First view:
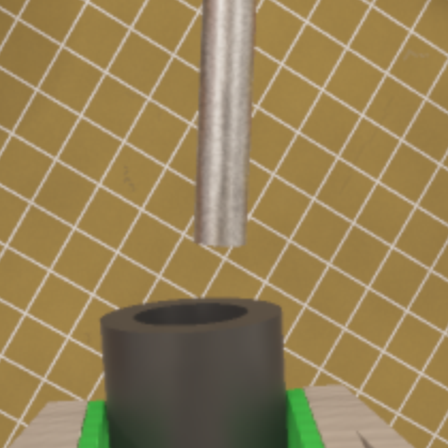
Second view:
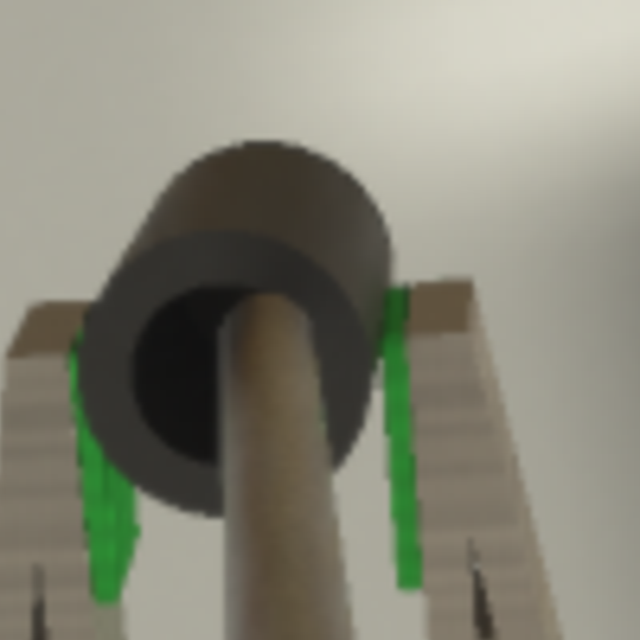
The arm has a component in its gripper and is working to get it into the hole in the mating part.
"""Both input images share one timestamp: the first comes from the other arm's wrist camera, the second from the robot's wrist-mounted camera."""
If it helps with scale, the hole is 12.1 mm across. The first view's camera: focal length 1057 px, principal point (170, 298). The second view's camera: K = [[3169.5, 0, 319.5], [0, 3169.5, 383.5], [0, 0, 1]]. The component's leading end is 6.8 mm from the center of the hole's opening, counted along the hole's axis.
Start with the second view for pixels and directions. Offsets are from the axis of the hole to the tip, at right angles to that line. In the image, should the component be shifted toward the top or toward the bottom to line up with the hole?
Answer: Toward the bottom
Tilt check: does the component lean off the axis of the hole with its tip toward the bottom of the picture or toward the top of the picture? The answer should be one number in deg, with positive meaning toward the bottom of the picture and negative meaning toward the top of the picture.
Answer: 1
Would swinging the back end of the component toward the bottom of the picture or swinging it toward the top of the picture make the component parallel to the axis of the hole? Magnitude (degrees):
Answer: Down, 1°
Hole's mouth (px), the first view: (190, 313)
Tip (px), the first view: (219, 243)
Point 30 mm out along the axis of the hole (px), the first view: (172, 17)
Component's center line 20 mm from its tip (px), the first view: (227, 51)
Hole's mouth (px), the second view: (224, 375)
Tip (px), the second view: (266, 338)
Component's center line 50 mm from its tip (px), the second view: (284, 573)
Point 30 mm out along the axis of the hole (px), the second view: (173, 506)
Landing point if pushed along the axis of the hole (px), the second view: (274, 314)
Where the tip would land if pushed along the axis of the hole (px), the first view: (223, 305)
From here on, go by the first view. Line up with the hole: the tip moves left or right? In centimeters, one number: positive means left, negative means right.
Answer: 0.35
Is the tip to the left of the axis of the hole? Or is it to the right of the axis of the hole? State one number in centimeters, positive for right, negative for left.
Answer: 0.35
